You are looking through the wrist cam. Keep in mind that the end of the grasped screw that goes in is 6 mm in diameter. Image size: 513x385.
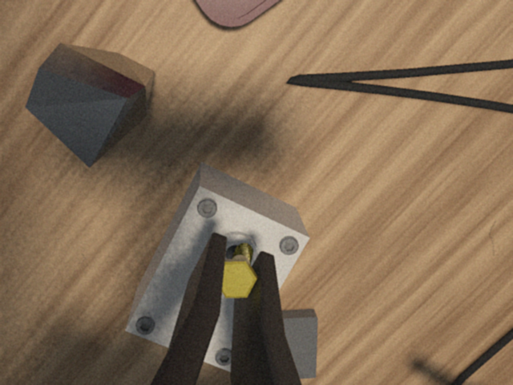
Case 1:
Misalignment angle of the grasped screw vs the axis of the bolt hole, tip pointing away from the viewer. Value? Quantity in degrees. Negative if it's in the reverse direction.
+14.3

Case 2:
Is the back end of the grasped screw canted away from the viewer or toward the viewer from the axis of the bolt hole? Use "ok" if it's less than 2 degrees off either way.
toward

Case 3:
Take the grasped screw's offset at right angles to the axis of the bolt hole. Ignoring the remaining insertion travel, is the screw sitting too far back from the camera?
No.

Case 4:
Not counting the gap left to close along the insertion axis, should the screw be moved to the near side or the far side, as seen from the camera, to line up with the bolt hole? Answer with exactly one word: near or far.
far

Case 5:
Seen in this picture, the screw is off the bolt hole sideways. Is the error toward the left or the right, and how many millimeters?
Toward the right, 3.0 mm

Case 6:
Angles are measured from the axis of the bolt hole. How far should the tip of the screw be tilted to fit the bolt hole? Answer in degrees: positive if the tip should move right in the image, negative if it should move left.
-5.3°

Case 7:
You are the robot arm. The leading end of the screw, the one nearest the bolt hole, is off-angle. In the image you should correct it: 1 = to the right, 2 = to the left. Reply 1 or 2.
2
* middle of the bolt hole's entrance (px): (235, 255)
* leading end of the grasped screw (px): (244, 251)
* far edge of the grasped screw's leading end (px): (245, 260)
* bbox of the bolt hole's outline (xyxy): [225, 246, 245, 264]
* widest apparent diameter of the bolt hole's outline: 20 px
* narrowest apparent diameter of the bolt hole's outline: 19 px
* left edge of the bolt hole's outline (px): (225, 256)
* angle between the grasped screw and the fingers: 23.8 degrees
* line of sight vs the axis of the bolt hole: 25.1 degrees
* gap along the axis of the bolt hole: 0.89 cm
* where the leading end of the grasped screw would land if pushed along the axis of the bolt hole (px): (242, 240)
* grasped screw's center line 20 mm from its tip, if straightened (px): (248, 280)
